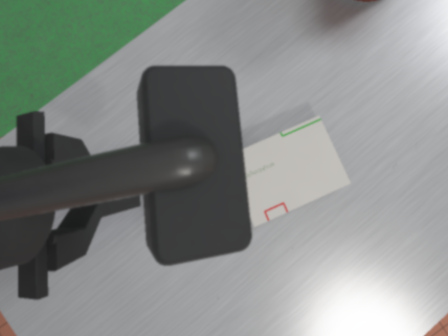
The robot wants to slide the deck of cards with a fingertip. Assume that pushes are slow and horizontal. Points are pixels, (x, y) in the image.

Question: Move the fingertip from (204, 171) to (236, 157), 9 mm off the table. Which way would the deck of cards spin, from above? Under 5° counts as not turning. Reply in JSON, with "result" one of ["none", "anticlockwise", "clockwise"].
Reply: {"result": "clockwise"}
